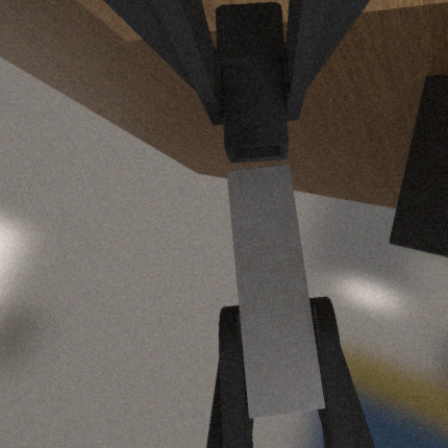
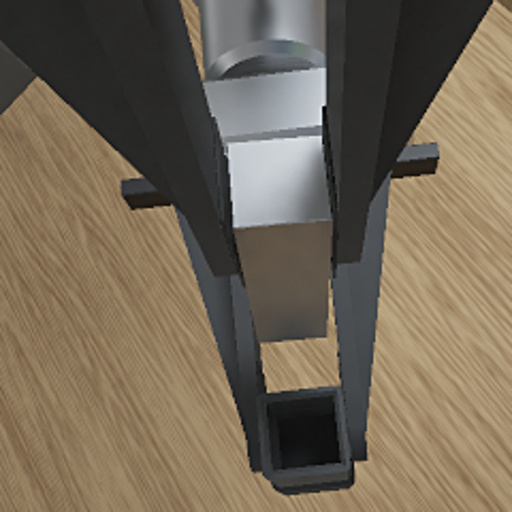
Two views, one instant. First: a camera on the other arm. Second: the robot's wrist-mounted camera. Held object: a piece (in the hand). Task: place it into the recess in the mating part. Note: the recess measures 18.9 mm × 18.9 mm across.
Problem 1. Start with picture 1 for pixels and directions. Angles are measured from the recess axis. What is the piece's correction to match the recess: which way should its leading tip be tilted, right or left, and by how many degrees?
Right, 3 degrees

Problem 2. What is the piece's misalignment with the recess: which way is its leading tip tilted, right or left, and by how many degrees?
Left, 3 degrees

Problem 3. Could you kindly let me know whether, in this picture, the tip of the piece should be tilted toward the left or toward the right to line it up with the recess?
The tip should be tilted toward the right.

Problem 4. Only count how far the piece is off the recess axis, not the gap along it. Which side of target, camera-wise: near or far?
Near.

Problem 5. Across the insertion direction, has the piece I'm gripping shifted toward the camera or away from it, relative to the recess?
It has shifted toward the camera.

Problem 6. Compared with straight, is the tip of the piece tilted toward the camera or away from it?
The tip is tilted 5° away from the camera.

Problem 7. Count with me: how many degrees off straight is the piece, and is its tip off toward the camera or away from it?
5 degrees, away from the camera.

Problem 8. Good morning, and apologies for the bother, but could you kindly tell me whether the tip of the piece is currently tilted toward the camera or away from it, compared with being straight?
Away
